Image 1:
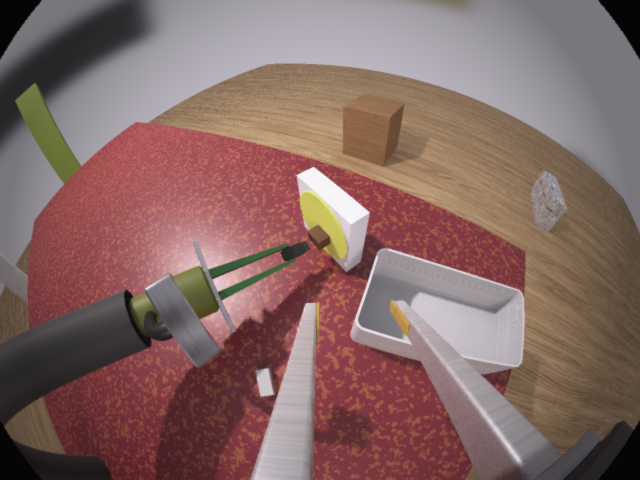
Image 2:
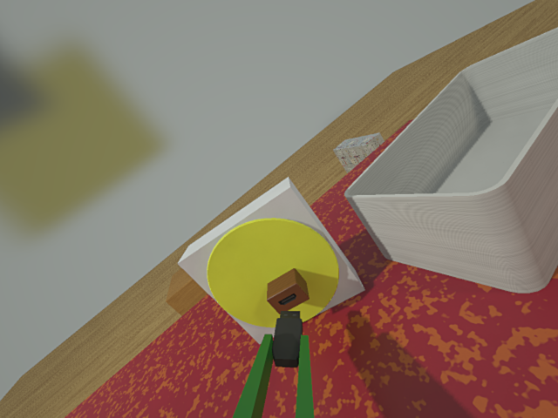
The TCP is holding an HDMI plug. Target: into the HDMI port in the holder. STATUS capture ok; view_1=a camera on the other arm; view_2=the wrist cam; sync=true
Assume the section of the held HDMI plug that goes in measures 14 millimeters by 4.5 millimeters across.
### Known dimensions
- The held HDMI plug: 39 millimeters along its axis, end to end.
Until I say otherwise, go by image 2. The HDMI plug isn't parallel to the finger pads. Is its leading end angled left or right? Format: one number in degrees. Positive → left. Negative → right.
0
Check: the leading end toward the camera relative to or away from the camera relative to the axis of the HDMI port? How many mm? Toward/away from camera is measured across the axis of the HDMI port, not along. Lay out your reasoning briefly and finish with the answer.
Image 2: leading end at (290, 313), HDMI port at (287, 299)
Image 1: leading end at (307, 245), HDMI port at (313, 240)
Let g be the gap along the axis, d the offset away from image 2's camera, and s the offset to the right in image 2
s ≈ 1.3 mm
In image 2 it looks 9.1 mm out along the axis: 0.67 g + 0.74 d = 9.1
In image 1 it looks 9.8 mm out along the axis: 0.96 g + 0.29 d = 9.8
Solving: g = 8.9 mm, d = 4.2 mm
Answer: away, 4.2 mm
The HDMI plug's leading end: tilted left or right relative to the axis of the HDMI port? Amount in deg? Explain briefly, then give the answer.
Leading end at (290, 313)
30 mm back along its center line: (287, 349)
If it were straight, that would be at (293, 351)
The difference has a component of 6.1 px left
At about 1.65 px/mm, that's 6.1 / 1.65 = 3.7 mm
Its back end leans asin(3.7 / 30) = 7° that way, so its leading end points right
Answer: right, 7°
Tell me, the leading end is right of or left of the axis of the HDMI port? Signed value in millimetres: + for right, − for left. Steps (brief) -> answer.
Leading end at (290, 313), HDMI port at (287, 299)
Gap along the axis ≈ 8.9 mm
Pushed straight in, it lands at (289, 304)
Its miss has a component of 1.7 px right
Scale that way ≈ 1.33 px/mm
Offset = 1.7 / 1.33 = 1.3 mm
Answer: 1.3
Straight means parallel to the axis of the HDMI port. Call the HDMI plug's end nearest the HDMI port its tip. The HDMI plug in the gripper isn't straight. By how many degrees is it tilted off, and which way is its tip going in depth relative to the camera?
3°, tip away from the camera
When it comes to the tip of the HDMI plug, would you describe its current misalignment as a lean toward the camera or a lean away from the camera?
Away
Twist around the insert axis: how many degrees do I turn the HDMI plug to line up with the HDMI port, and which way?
29°, counterclockwise
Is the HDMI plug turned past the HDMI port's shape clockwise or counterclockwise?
clockwise
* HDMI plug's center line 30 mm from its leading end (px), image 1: (288, 253)
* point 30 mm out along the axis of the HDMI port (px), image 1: (295, 251)
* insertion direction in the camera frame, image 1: [0.81, -0.50, 0.31]
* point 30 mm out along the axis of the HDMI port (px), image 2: (290, 333)
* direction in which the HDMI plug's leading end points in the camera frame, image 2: [0.15, -0.33, 0.93]
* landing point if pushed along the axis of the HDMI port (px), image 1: (313, 242)
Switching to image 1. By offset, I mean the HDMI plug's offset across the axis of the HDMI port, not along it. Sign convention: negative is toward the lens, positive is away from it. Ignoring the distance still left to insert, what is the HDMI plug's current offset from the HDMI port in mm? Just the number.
4.2
